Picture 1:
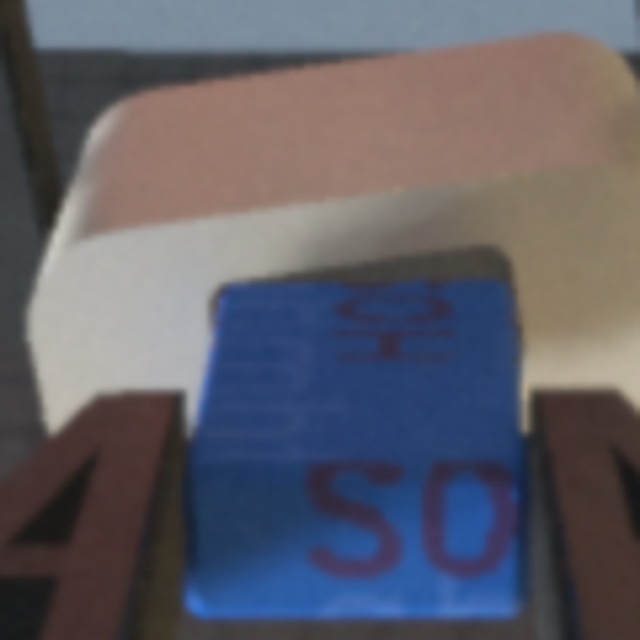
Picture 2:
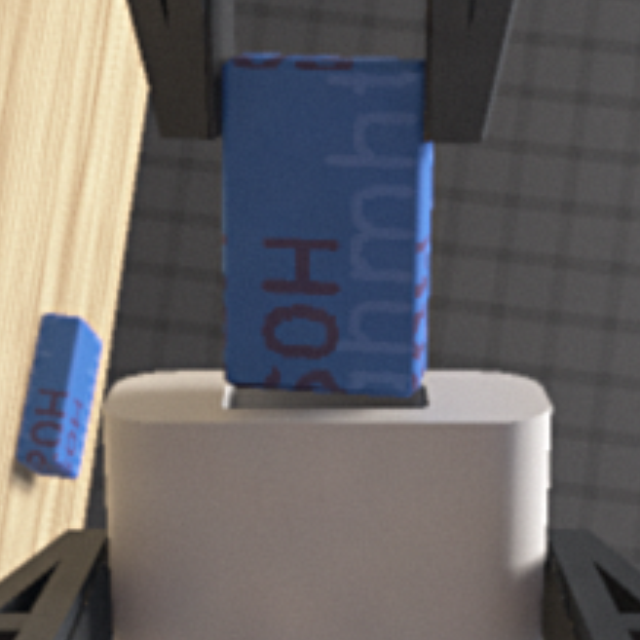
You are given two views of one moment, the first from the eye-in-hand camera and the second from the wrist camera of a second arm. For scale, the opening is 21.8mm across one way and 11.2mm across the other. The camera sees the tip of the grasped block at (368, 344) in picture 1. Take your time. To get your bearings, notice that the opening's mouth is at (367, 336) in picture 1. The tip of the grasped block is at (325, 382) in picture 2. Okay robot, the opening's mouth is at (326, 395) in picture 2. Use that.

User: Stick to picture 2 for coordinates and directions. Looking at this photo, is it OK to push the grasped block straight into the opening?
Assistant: No. Turn the grasped block 8 degrees counterclockwise, as seen from its rear end. Then push it straight in.
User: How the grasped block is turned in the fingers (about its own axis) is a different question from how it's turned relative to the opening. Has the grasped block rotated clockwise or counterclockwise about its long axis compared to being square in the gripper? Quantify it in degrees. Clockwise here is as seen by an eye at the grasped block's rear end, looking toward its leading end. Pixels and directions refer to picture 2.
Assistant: 0 degrees
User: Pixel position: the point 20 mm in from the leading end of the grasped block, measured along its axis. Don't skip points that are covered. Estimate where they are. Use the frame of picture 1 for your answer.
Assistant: (361, 455)
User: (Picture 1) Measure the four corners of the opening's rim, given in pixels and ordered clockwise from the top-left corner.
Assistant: (202, 285), (509, 240), (530, 387), (229, 431)
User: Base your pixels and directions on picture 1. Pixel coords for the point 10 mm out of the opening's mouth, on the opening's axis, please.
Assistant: (367, 388)
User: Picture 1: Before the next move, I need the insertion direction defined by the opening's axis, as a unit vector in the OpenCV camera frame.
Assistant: [-0.02, -0.30, 0.95]
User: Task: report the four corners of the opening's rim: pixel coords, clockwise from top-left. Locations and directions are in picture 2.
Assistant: (228, 382), (425, 382), (430, 409), (220, 409)
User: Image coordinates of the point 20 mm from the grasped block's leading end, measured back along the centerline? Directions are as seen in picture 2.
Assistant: (328, 195)
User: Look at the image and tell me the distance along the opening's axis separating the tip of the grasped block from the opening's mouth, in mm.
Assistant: 1.4
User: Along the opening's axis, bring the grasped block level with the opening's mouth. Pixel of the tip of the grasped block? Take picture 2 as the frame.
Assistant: (325, 395)
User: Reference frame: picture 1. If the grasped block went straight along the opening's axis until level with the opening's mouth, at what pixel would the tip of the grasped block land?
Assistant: (368, 337)
